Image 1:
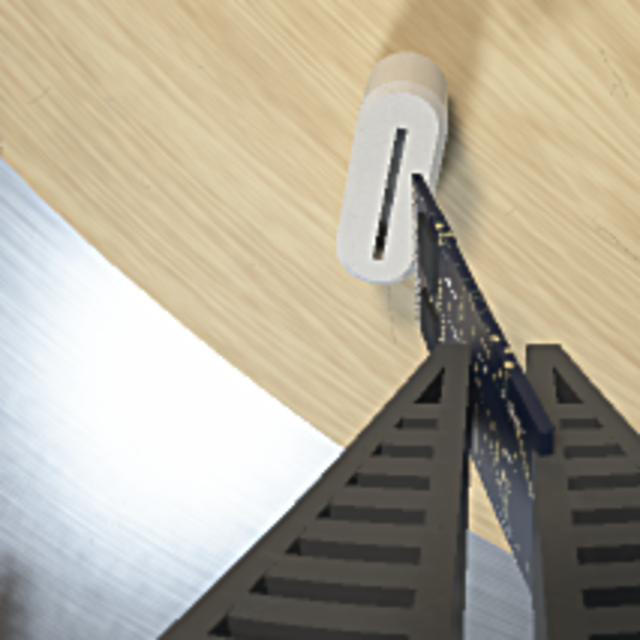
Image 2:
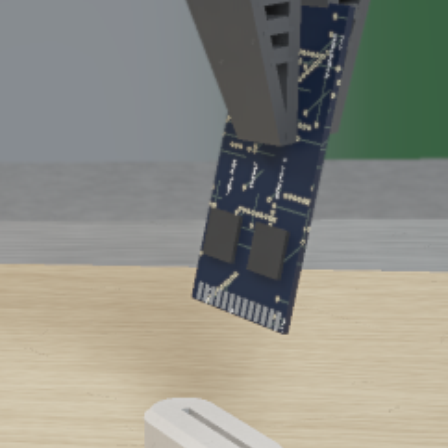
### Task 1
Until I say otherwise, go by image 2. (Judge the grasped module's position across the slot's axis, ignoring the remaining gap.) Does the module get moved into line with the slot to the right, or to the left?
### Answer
left
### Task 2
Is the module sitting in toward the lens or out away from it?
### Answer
out
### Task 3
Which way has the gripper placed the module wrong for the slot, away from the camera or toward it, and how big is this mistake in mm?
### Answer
Away from the camera, 4.2 mm.
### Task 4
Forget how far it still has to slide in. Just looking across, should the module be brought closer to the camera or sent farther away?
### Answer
closer
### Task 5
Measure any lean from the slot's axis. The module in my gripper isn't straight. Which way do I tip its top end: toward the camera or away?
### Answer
Toward the camera.
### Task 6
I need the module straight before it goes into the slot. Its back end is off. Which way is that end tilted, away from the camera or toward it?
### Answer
Away from the camera.
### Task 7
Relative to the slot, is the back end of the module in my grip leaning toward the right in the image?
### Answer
Yes
